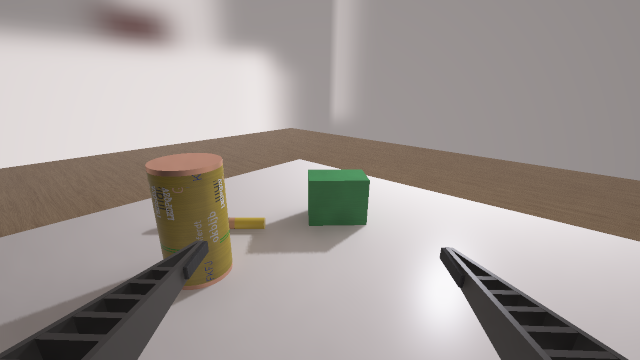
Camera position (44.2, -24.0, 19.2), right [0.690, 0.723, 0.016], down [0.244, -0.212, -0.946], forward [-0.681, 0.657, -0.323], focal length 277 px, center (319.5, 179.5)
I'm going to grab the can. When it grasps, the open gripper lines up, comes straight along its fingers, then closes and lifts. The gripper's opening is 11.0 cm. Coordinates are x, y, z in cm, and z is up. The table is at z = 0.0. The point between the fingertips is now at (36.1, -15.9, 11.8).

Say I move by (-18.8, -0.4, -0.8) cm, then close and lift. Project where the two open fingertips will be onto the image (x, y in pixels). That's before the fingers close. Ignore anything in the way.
(121, 173) and (238, 176)

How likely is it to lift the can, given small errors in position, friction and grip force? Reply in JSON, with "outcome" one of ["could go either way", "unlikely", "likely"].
{"outcome": "likely"}

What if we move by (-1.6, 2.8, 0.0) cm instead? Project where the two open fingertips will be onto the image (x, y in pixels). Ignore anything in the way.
(245, 217) and (434, 222)

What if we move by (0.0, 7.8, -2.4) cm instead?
(324, 234) and (484, 238)

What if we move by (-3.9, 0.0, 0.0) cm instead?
(180, 218) and (372, 223)

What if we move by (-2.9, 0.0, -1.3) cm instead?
(189, 245) and (385, 251)
